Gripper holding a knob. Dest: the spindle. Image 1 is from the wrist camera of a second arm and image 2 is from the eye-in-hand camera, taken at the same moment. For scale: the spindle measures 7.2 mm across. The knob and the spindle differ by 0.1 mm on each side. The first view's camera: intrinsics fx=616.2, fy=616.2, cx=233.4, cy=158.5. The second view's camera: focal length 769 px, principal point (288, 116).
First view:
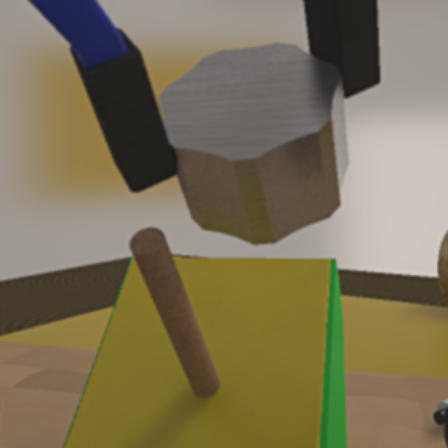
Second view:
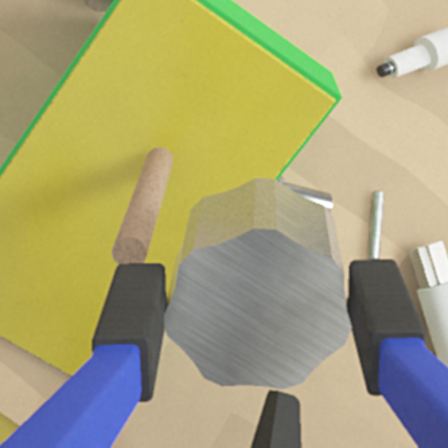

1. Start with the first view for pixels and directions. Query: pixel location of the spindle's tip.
(146, 240)
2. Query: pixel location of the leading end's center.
(265, 180)
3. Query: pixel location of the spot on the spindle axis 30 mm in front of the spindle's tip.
(97, 119)
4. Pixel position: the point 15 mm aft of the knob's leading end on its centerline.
(253, 124)
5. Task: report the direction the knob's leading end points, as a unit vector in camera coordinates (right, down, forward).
[0.19, 0.73, 0.66]
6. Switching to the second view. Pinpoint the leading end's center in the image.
(259, 253)
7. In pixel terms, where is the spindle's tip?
(129, 252)
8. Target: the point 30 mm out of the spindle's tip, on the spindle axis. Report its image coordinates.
(102, 336)
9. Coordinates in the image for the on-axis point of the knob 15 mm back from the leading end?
(258, 292)
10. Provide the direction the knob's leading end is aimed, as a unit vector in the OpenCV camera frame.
[-0.02, -0.33, 0.94]
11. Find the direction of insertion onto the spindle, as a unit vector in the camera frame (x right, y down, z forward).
[-0.04, -0.30, 0.95]
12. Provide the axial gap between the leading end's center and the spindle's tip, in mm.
0.7
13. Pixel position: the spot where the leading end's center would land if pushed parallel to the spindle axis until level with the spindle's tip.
(259, 251)
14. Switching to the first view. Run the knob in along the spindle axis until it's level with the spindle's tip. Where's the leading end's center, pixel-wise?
(266, 182)
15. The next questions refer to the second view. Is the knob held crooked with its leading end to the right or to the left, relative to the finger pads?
Right
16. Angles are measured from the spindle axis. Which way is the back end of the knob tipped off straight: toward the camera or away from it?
The back end is tipped away from the camera.
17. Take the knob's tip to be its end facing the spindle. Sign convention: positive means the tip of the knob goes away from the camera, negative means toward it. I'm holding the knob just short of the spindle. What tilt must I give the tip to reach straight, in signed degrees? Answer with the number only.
2
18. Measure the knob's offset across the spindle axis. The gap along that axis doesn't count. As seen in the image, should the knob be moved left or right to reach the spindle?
Left
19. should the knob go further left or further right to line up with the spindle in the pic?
further left
